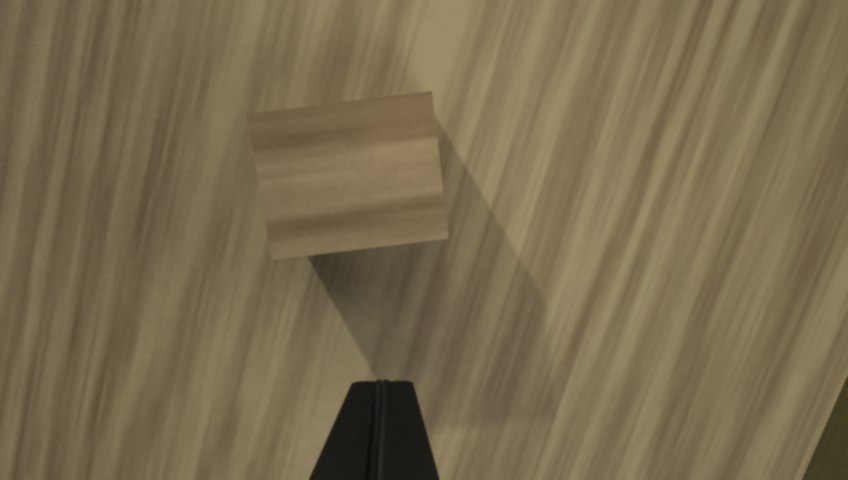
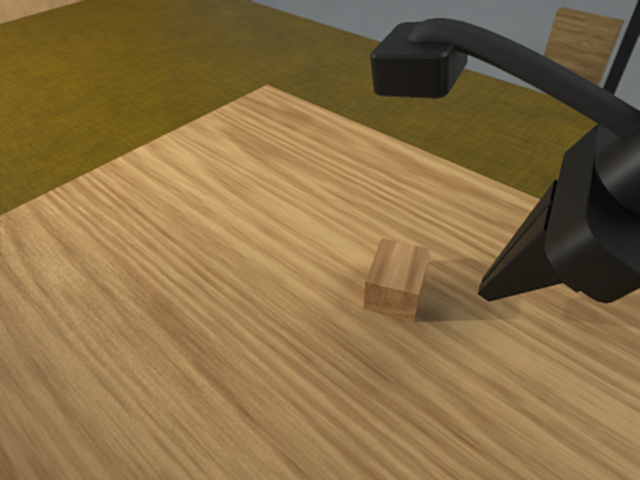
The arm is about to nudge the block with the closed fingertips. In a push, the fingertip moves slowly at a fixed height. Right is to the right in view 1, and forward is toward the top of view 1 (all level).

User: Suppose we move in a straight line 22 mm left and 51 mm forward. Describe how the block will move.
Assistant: It slides, and turns clockwise by about 25° (seen from above).
